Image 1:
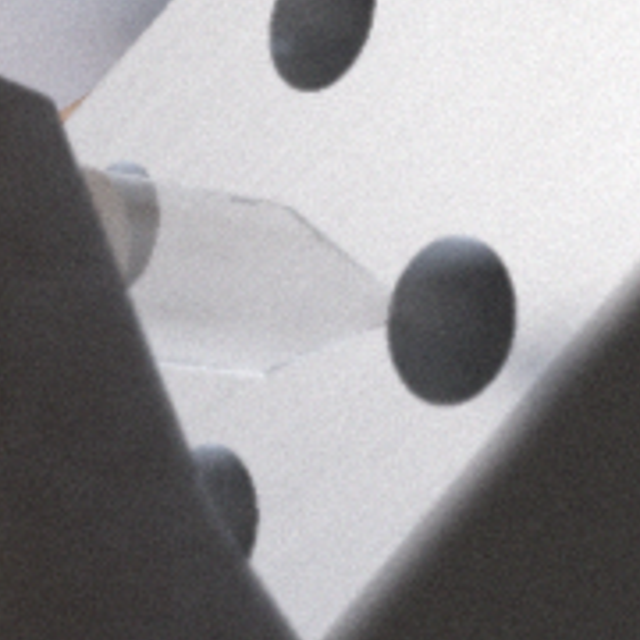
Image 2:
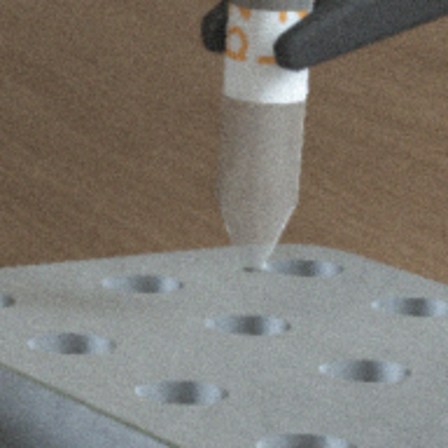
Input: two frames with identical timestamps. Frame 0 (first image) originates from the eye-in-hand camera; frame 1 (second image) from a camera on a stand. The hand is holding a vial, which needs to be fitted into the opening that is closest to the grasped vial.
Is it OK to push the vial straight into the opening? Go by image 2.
No. Tilt the vial's back end 2 degrees further from the camera, pivoting on its tip. Move the vial 0.8 mm nearer to the camera. Then guide it straight in.
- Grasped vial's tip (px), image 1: [380, 305]
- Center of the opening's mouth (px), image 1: [449, 320]
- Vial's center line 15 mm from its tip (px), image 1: [172, 274]
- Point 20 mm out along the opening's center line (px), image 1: [193, 271]
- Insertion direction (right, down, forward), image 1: [0.81, 0.17, 0.55]
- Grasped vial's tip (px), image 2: [251, 269]
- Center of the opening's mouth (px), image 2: [248, 324]
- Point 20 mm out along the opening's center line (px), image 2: [256, 162]
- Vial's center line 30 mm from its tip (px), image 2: [269, 23]
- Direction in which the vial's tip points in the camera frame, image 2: [-0.03, 0.94, 0.33]
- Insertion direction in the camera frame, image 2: [-0.01, 0.96, 0.30]
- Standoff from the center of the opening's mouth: 6.7 mm
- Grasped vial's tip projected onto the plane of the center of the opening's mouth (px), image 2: [248, 323]
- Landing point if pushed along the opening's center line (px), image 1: [459, 320]
